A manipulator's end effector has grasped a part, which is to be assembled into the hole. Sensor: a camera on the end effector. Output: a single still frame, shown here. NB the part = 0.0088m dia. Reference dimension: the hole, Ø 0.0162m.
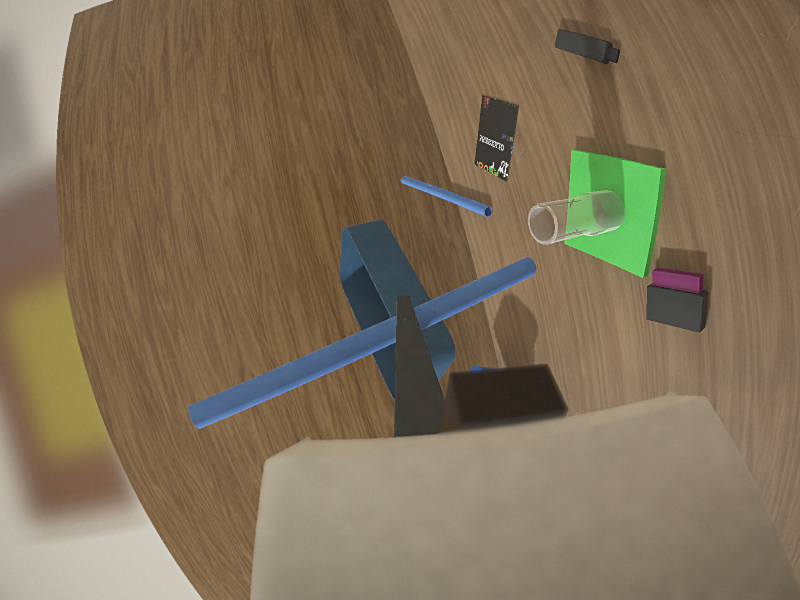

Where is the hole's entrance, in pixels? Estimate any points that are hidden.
(541, 224)
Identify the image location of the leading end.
(529, 266)
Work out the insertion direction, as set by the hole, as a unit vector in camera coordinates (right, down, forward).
[0.89, -0.27, 0.36]
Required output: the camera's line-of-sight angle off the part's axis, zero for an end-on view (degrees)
50°
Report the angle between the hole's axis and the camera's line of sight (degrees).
44°
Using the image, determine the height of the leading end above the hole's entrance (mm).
12.9 mm
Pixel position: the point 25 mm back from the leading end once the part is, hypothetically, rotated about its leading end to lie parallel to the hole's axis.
(486, 279)
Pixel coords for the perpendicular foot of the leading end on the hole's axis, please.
(522, 228)
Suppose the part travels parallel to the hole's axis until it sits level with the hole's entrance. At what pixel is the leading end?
(548, 260)
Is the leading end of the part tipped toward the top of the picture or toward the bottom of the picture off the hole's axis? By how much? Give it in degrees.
up, 6°
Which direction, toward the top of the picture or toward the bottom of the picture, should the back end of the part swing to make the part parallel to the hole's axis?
up
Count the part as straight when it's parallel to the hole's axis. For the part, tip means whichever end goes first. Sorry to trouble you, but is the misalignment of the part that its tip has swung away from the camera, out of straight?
No
